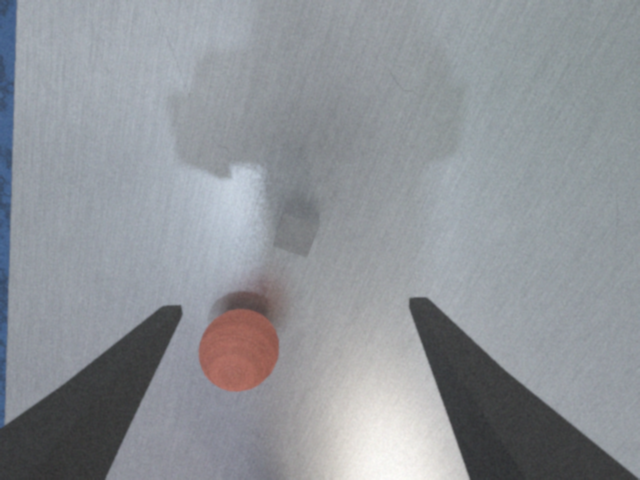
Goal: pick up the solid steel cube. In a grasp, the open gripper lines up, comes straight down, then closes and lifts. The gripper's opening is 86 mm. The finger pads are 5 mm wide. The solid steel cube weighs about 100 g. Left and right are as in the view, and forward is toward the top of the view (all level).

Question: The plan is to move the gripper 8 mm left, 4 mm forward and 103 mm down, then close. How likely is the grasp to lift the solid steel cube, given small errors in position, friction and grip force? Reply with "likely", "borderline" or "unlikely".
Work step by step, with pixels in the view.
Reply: Open fingertips: [224, 214] and [357, 209]
Their height above the table: 12 mm
Way in: clear.
The fingers overlap it by 11 mm from their tips.
They meet a corner or a slope.
That's too steep for friction to hold.
Answer: unlikely

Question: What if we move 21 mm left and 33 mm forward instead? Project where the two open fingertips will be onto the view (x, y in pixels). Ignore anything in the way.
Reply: [104, 226] and [355, 218]

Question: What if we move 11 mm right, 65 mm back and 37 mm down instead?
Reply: [243, 371] and [399, 366]
